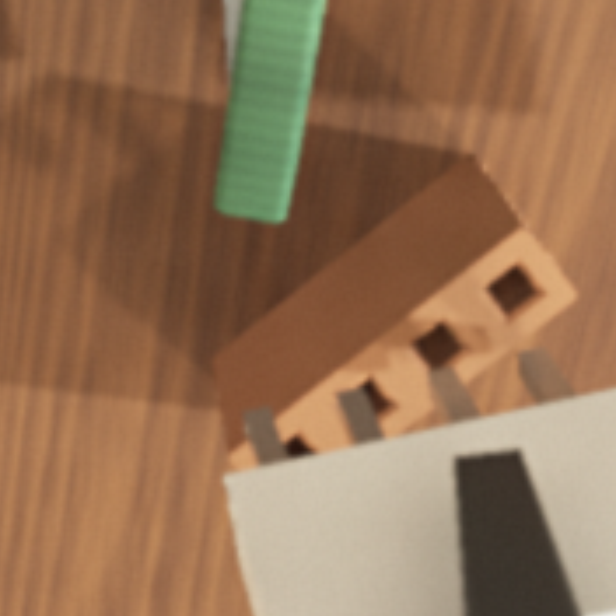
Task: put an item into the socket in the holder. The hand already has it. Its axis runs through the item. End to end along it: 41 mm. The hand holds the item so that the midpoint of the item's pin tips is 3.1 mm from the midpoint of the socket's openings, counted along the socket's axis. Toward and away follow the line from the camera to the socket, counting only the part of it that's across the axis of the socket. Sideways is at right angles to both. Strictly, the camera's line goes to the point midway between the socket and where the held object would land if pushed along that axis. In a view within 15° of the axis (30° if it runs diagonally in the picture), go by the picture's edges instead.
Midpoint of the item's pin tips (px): [395, 391]
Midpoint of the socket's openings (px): [401, 377]
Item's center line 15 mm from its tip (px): [441, 482]
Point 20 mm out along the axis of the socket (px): [447, 486]
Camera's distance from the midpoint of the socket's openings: 14.8 cm
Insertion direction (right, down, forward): [-0.12, -0.48, 0.87]
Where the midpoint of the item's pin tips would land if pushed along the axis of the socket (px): [389, 375]
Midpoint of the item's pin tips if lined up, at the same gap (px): [407, 392]
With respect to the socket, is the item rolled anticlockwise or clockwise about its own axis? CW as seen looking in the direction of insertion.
Clockwise
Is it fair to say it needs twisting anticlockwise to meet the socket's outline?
Yes
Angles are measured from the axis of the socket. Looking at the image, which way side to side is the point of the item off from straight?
Left
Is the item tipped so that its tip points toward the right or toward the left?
Its tip points toward the left.
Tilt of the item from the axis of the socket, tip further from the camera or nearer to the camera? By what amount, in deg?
Nearer, 5°
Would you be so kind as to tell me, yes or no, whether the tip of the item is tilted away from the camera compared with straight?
No
